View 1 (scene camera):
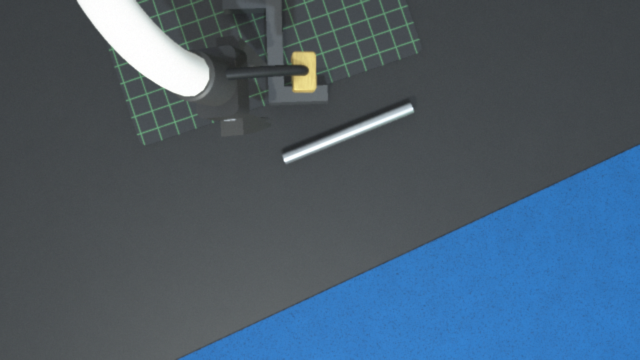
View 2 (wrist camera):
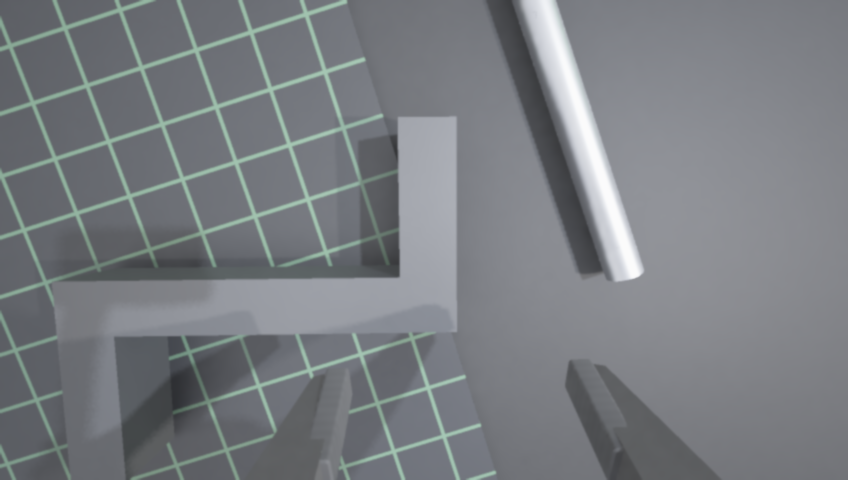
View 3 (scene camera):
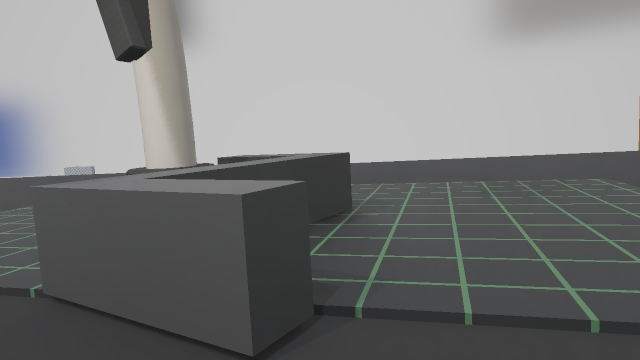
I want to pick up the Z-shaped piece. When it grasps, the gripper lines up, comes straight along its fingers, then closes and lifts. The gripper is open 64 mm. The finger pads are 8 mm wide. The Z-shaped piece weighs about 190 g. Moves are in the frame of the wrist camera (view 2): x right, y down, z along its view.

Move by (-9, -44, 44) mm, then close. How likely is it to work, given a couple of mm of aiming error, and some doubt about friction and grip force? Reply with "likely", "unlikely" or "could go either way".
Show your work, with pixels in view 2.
Open fingertips: (348, 235) and (506, 229)
Their height above the table: 29 mm
Way in: clear.
The fingers overlap it by 6 mm from their tips.
Width at the pads: 22 mm
Once gripped, the pads press on it head-on.
Weight: about 190 g
Center of mass: (271, 297)
The pads can hold that.
Answer: likely
